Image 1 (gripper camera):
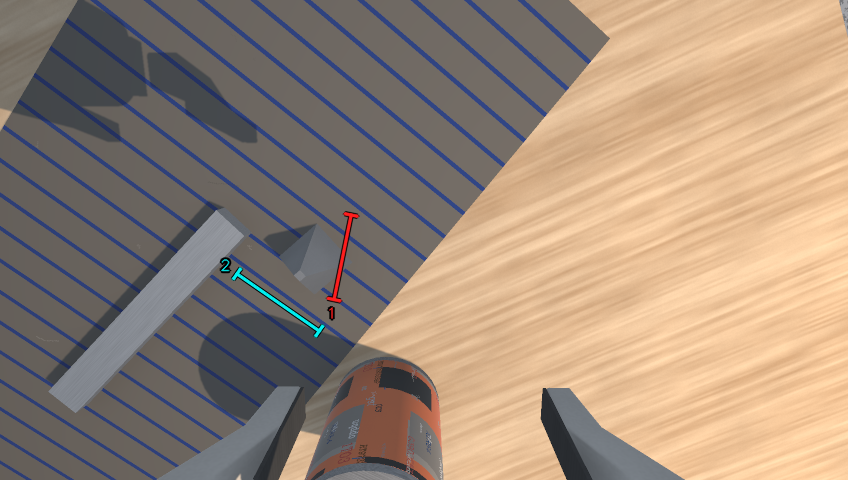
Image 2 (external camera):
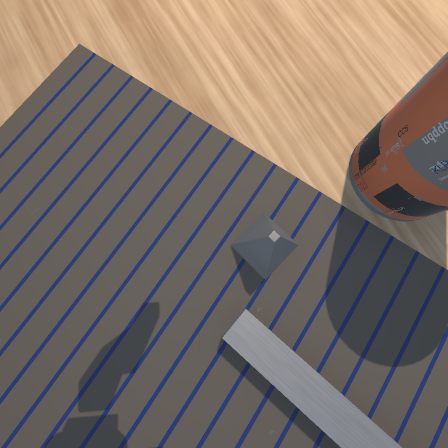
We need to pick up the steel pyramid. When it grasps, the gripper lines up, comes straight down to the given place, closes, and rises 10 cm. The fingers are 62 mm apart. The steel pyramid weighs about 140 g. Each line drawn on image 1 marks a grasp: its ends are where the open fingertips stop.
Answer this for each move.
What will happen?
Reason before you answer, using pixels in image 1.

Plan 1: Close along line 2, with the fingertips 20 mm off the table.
Open fingertips: (236, 273) and (319, 330)
Way in: clear.
Between the pads: nothing. They close 15 mm to the side of it.
Answer: The fingers miss it, and close on air.
